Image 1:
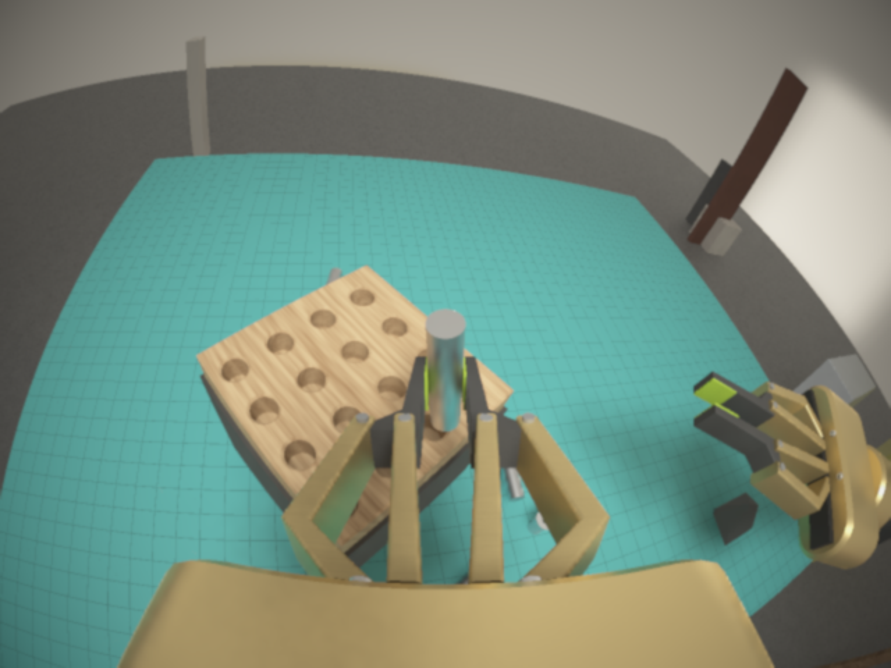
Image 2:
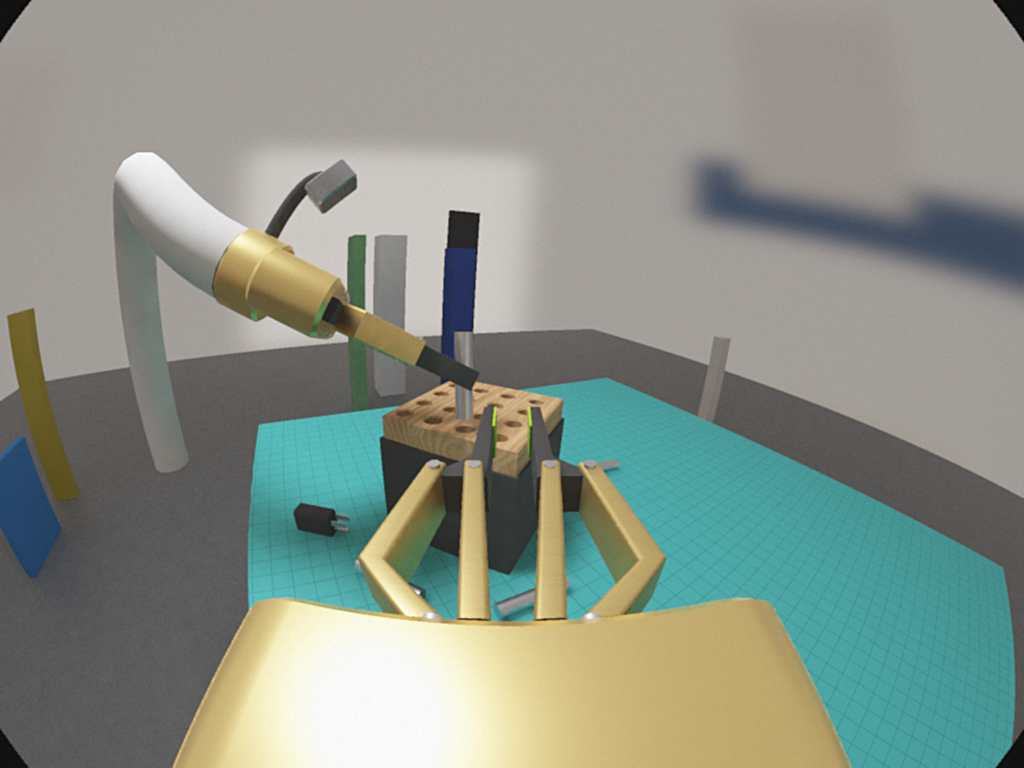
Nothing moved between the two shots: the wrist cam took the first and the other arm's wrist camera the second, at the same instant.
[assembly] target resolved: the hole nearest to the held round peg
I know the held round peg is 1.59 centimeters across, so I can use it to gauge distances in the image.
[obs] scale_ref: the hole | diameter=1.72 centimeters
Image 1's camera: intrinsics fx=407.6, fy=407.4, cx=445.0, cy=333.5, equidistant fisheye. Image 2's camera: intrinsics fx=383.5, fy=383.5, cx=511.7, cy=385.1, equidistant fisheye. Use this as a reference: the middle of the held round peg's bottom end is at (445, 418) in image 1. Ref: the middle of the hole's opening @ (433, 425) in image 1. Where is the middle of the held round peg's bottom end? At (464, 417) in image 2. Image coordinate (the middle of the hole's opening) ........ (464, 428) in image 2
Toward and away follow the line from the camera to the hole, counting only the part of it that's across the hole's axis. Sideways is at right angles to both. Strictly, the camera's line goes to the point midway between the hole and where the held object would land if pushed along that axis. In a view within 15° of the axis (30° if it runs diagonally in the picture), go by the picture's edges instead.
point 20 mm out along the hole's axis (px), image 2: (465, 407)
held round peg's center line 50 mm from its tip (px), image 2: (463, 360)
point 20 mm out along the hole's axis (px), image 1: (440, 408)
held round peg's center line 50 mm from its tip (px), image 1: (445, 362)
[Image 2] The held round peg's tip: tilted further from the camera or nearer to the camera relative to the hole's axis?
nearer
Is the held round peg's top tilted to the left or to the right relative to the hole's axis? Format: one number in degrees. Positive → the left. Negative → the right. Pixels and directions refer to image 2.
2.4
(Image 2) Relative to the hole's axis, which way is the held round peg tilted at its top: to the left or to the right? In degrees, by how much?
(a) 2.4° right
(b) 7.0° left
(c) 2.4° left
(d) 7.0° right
c
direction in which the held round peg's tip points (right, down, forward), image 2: [0.00, 0.99, 0.11]
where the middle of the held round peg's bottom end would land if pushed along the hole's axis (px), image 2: (464, 430)
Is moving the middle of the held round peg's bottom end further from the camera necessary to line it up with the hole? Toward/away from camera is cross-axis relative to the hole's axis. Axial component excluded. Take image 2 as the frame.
yes
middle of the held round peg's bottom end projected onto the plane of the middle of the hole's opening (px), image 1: (440, 428)
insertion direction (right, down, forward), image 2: [-0.07, 0.95, 0.31]
